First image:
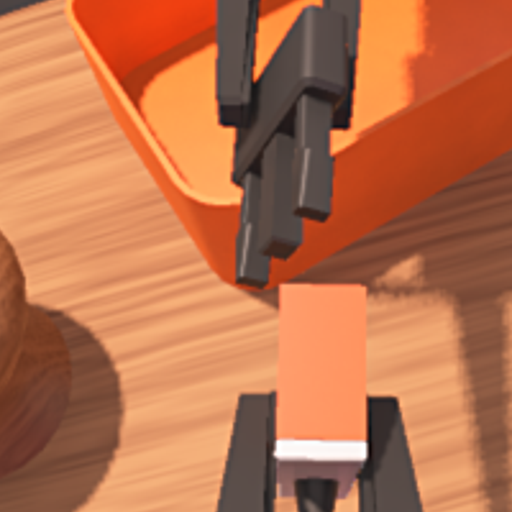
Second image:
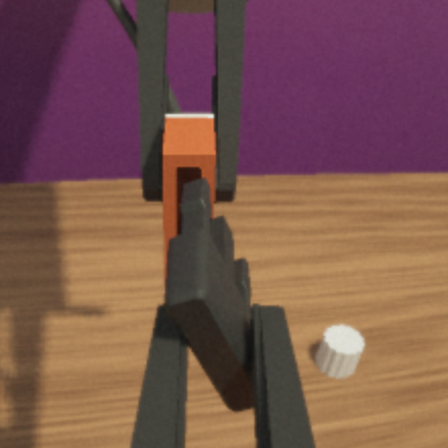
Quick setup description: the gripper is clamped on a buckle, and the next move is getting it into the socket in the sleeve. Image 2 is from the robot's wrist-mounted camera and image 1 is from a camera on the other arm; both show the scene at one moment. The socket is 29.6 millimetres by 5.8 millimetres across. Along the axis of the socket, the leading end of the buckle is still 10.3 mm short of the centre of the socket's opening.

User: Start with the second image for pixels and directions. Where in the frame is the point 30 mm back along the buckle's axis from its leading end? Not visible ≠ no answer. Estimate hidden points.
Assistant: (218, 327)
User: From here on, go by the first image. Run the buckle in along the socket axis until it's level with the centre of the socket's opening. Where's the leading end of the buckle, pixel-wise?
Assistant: (277, 314)
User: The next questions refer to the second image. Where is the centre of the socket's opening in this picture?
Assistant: (188, 223)
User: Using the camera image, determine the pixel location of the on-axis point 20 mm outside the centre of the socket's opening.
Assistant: (187, 273)
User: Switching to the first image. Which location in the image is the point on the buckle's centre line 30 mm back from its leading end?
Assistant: (286, 99)
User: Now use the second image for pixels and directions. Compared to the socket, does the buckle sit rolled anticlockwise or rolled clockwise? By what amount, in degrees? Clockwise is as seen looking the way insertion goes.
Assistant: Anticlockwise, 23°
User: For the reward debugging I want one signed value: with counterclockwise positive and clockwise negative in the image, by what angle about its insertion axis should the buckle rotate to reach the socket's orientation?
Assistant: -23°
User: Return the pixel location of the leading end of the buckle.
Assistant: (217, 226)
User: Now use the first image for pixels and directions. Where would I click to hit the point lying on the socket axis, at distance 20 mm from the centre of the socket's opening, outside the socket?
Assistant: (320, 210)
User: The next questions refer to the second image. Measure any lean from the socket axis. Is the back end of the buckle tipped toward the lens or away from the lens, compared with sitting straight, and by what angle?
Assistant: Away from the lens, 7°
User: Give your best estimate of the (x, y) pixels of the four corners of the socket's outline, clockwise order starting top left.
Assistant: (175, 166), (202, 166), (200, 276), (176, 276)
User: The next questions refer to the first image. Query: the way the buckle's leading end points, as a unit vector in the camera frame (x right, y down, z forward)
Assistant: [-0.04, 0.90, -0.43]
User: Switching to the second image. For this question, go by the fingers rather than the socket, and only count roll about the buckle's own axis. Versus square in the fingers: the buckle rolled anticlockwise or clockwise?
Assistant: Anticlockwise
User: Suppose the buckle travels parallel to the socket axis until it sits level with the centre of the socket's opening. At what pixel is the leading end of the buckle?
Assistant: (216, 203)
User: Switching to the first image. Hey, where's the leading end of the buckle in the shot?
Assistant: (279, 250)
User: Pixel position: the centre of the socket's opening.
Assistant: (318, 327)
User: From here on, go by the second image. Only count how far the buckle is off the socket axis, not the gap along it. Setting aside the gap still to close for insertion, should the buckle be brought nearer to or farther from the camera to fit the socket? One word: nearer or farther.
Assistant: farther
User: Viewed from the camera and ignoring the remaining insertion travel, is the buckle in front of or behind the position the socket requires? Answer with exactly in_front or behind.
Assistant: in_front
